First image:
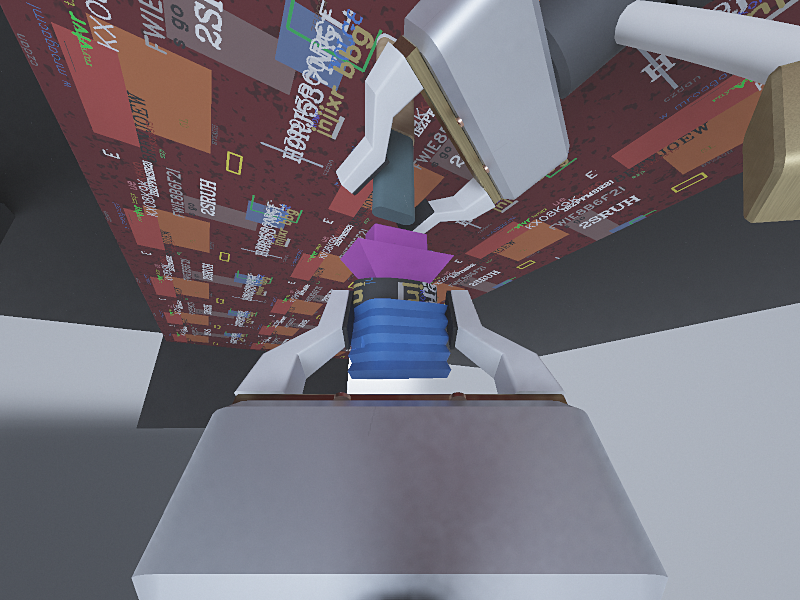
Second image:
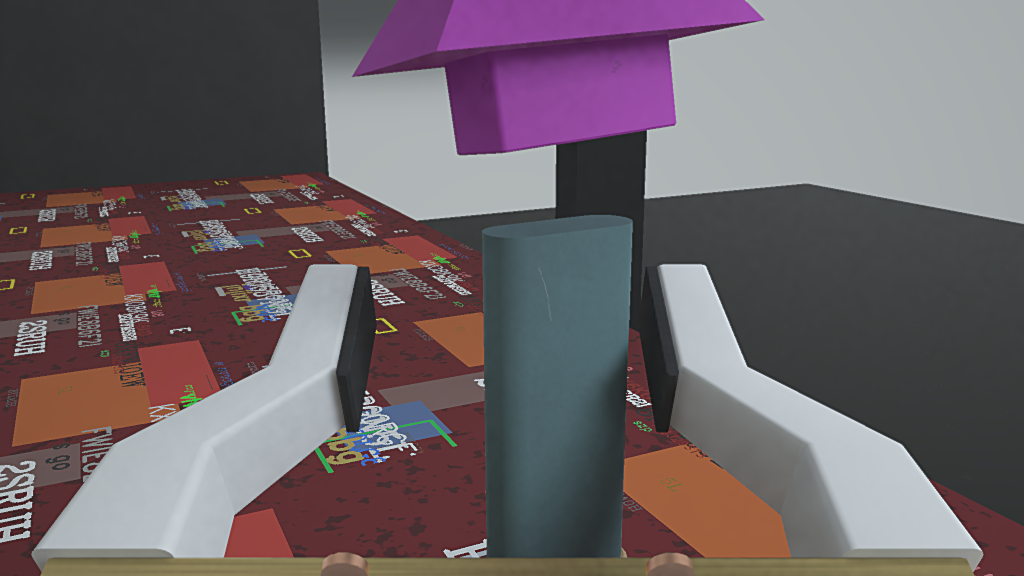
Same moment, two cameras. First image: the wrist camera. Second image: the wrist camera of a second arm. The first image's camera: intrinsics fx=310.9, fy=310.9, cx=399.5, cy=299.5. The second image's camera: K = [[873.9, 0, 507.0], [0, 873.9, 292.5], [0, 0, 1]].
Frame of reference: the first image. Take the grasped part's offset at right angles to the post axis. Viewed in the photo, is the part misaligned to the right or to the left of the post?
Right
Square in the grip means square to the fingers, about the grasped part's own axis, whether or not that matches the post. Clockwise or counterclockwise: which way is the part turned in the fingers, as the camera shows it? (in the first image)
clockwise
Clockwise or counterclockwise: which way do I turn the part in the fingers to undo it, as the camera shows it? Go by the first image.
counterclockwise
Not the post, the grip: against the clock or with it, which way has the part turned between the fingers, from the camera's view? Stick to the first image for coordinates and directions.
with
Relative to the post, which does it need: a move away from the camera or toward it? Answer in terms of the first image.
away
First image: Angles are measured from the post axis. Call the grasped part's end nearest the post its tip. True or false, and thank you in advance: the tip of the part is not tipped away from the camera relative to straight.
True
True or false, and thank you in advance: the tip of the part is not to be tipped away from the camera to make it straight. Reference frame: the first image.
False
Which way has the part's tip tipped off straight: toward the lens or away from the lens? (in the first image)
Toward the lens, by 8.4°.
